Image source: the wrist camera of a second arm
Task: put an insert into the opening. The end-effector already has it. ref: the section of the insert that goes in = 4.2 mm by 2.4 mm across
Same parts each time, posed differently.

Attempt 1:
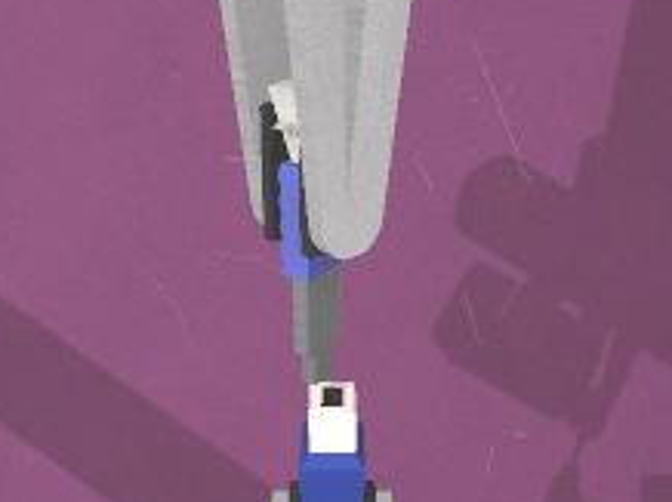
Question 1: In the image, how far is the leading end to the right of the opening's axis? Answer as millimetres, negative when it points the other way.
-2.0
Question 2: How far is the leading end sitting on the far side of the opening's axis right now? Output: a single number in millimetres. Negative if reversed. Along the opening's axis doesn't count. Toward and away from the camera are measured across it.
-1.9
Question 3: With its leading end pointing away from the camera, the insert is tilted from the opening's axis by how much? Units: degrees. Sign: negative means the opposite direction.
2
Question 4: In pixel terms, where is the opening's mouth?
[332, 396]

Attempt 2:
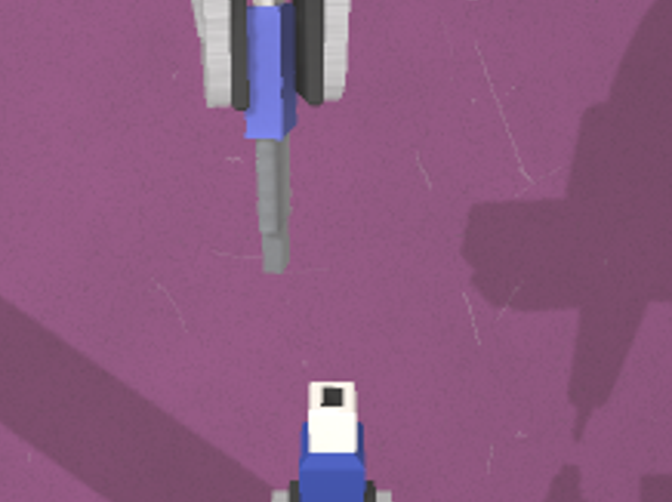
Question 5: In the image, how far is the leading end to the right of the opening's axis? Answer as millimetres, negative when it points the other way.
-7.1
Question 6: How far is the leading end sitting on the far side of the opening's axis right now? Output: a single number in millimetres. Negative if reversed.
-6.4
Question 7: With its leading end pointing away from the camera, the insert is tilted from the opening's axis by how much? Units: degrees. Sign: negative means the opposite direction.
-2
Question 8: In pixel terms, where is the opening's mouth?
[332, 396]

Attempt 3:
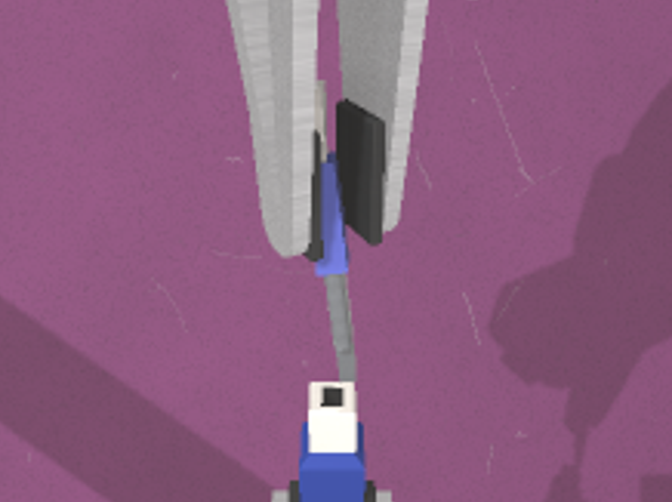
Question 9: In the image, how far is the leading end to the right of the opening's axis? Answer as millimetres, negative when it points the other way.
2.3
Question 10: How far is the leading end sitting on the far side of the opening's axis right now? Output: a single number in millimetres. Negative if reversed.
1.3
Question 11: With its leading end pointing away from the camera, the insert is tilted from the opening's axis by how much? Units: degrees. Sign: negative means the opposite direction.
-6
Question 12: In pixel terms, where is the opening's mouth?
[332, 396]

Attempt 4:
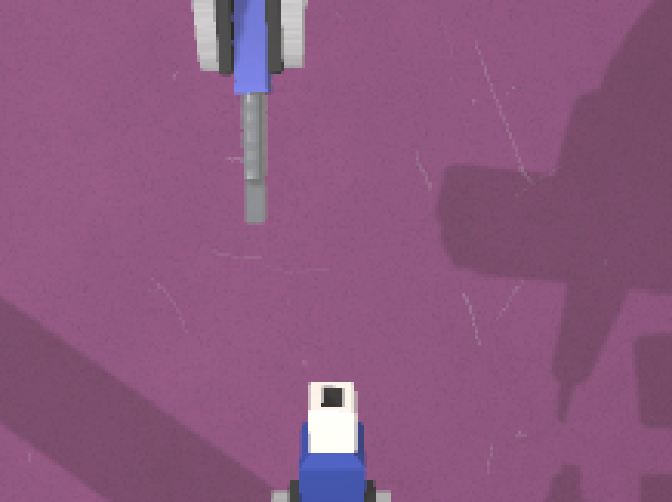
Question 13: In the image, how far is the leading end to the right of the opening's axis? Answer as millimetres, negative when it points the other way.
-10.0
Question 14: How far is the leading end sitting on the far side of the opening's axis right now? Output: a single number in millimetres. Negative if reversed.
4.6
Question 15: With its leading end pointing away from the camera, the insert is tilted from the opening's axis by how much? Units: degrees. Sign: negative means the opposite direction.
-11
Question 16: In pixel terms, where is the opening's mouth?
[332, 396]

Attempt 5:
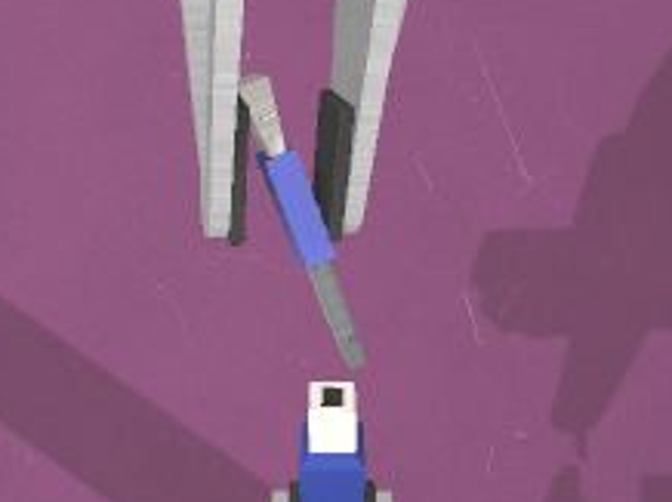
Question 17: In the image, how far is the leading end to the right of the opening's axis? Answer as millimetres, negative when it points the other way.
3.1
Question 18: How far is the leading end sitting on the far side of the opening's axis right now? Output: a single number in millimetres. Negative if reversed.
-0.2
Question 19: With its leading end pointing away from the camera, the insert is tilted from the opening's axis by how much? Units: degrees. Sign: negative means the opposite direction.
-2
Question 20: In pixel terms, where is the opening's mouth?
[332, 396]

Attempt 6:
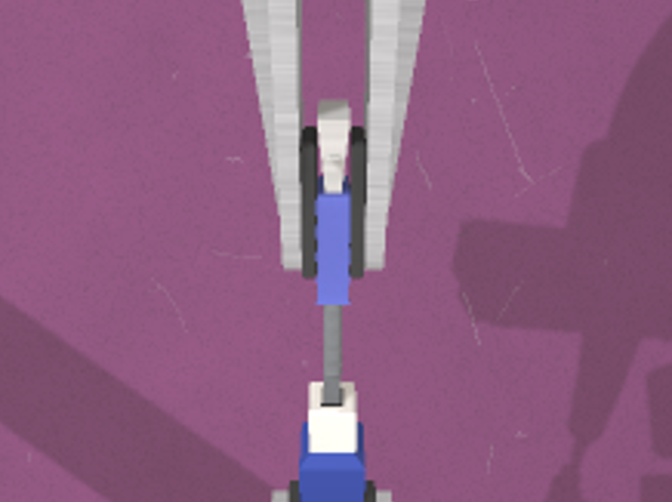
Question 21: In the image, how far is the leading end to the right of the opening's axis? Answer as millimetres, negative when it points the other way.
0.0
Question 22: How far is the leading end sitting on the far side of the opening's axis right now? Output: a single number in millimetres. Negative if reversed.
0.0
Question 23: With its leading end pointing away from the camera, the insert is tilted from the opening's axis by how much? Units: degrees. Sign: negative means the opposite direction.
0
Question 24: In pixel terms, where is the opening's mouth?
[332, 396]

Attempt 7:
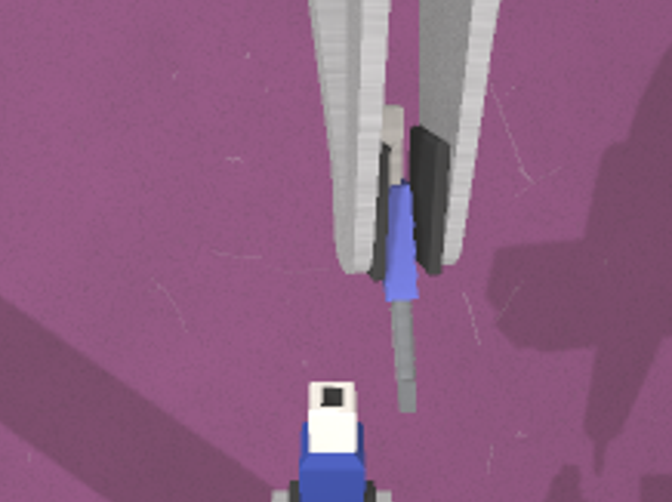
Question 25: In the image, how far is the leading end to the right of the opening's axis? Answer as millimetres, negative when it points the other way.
10.8
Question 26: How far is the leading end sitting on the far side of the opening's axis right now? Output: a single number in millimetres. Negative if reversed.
-2.7
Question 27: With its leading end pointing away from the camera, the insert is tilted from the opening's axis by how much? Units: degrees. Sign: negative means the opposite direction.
-9
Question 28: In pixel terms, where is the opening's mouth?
[332, 396]

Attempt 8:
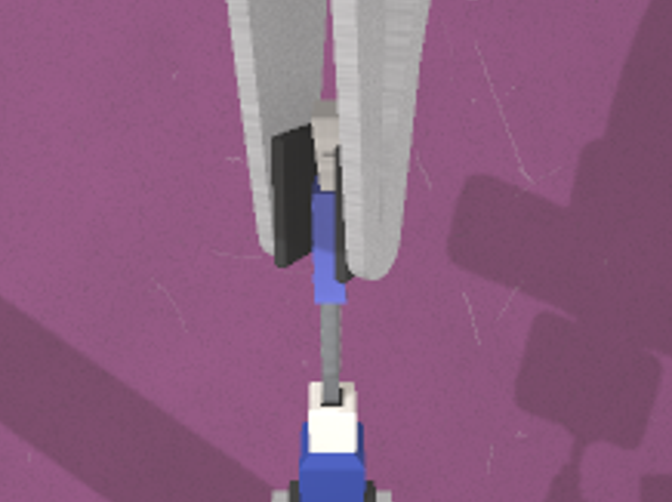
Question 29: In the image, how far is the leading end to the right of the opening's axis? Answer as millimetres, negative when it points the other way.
-0.2
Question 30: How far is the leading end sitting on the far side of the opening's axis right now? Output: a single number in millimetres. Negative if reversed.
0.2
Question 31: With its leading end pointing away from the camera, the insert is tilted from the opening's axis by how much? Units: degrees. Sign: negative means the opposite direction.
0
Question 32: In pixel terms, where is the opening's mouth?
[332, 396]
